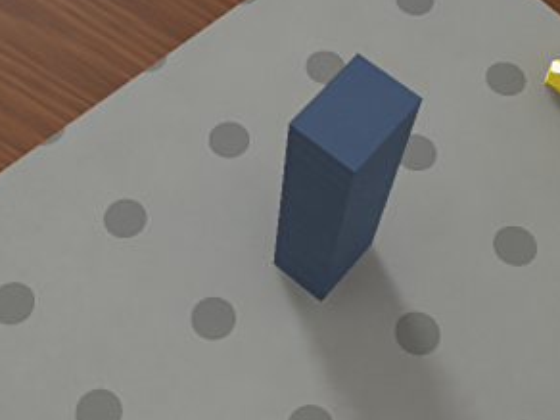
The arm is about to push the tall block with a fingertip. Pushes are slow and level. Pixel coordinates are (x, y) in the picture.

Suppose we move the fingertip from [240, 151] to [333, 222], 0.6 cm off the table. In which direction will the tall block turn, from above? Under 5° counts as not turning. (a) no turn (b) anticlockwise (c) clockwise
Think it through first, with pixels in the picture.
In the picture, it goes mostly right.
The center of mass is at [337, 193]. Projected to the push's height, it's at [324, 247].
The push's line passes above the center of mass.
Pushing right, above the center of mass, turns it clockwise.
Answer: c
